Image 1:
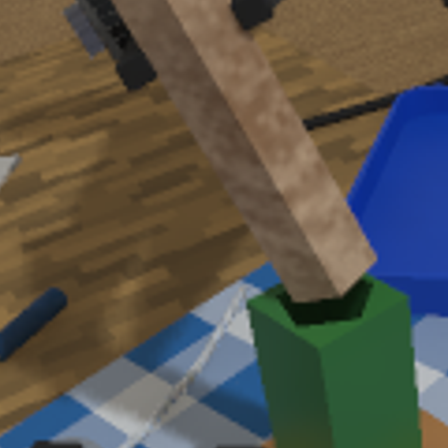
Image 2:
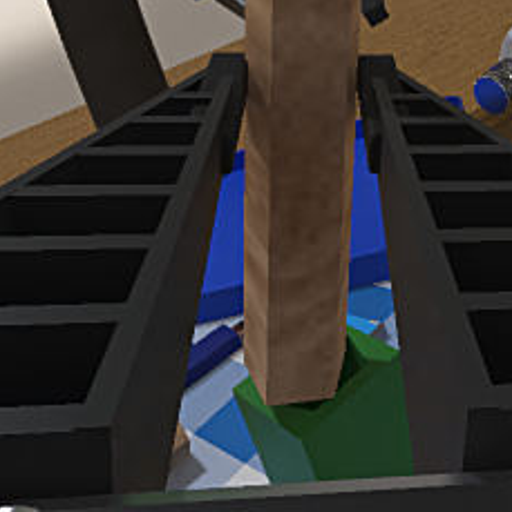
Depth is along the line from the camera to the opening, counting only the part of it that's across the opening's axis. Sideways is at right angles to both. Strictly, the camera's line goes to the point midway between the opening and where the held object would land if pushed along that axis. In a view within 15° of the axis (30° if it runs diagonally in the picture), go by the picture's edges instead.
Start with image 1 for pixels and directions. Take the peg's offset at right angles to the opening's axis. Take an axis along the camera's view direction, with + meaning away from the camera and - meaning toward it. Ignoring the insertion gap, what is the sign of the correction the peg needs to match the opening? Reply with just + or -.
-

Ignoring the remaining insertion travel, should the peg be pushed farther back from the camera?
No.

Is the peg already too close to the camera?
No

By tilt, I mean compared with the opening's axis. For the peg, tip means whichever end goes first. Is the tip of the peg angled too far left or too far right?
Too far right

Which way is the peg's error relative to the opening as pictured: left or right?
Right

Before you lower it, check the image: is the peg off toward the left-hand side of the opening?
No

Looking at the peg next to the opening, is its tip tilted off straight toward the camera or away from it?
Its tip is tilted off toward the camera.

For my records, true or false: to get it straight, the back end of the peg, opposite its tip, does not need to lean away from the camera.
True

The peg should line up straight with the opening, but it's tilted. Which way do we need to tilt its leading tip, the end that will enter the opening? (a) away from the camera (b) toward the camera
a
